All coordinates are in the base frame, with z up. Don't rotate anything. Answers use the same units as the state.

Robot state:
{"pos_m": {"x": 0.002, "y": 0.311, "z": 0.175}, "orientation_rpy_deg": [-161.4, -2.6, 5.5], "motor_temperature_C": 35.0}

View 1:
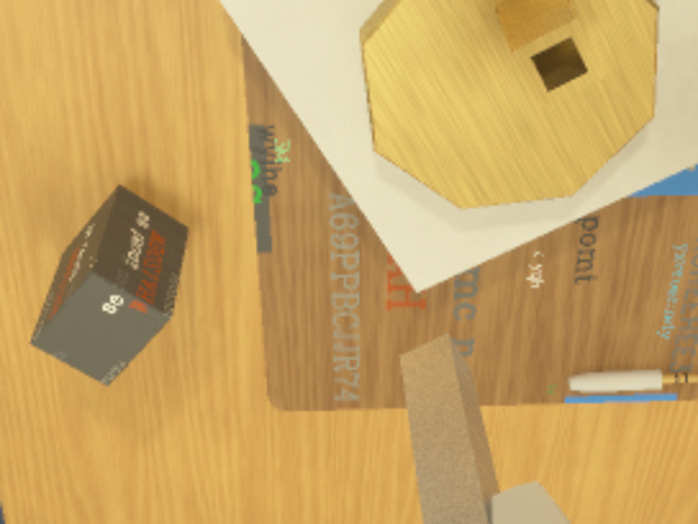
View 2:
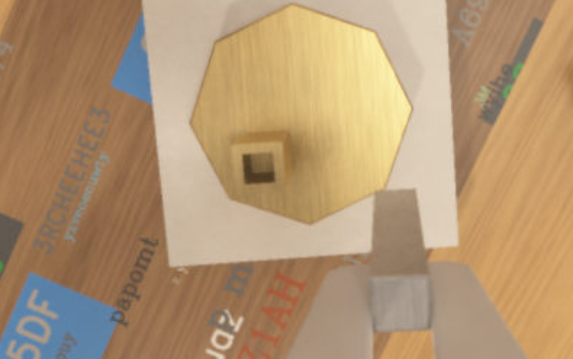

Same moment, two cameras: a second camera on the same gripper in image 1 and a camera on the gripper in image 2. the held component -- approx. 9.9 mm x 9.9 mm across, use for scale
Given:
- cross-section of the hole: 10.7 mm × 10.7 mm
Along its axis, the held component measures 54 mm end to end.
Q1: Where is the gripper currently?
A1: {"x": 0.002, "y": 0.311, "z": 0.175}
